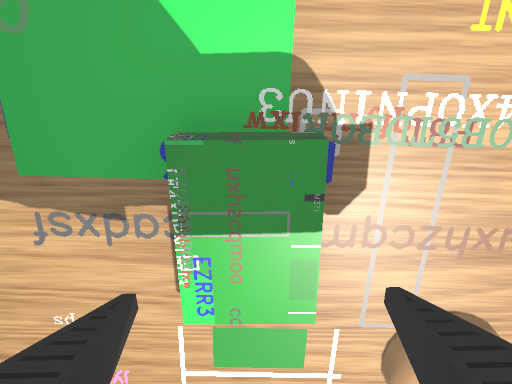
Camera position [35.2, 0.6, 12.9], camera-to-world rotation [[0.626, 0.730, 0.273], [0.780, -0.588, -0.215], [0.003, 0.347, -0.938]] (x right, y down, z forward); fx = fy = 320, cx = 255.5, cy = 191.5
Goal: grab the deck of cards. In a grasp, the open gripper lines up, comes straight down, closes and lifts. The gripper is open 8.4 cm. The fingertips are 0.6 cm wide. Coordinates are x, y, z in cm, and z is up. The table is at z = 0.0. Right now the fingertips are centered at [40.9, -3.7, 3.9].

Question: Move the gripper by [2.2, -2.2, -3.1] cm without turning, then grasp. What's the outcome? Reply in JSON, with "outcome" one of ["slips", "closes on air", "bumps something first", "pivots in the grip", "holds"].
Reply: {"outcome": "holds"}

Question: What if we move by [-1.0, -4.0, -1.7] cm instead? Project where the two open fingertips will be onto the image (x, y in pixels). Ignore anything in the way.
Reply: [64, 307] and [270, 302]

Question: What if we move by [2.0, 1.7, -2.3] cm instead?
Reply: [220, 272] and [424, 267]

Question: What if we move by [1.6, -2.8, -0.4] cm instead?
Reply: [120, 358] and [339, 353]

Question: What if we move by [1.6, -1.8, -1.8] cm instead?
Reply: [149, 319] and [351, 315]
